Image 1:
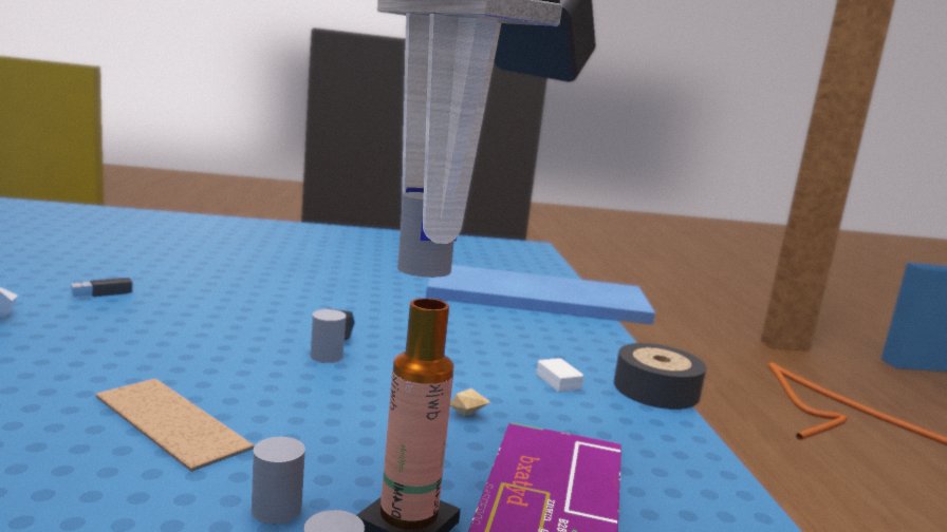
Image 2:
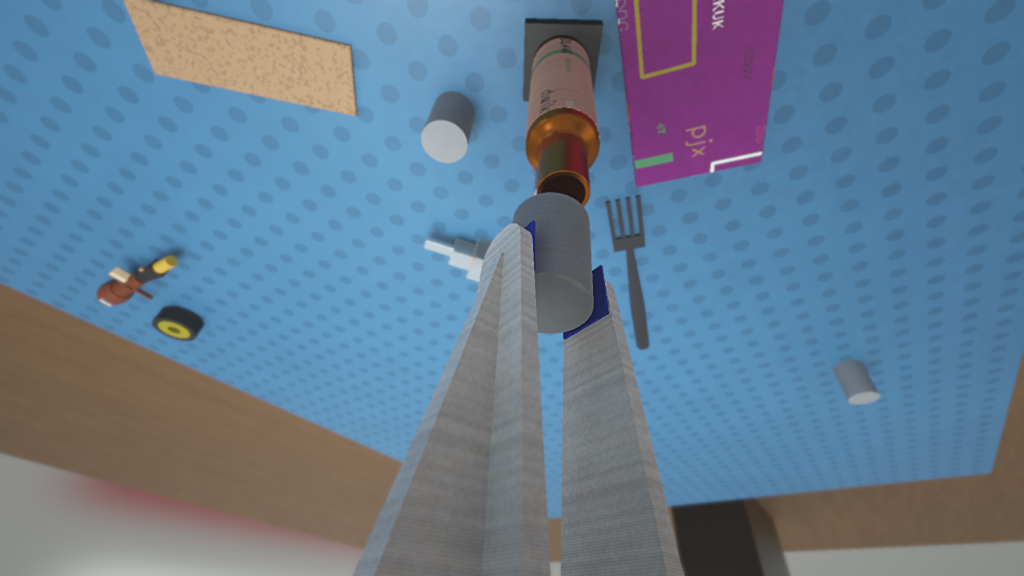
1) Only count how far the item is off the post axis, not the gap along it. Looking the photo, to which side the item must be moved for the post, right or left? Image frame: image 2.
Right
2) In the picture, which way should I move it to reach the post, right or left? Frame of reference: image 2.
right
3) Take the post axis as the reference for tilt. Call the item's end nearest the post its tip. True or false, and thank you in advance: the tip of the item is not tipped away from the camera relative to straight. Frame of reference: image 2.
False
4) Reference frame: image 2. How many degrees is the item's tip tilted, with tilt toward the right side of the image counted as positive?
2°
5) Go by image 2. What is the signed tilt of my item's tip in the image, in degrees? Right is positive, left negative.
2°
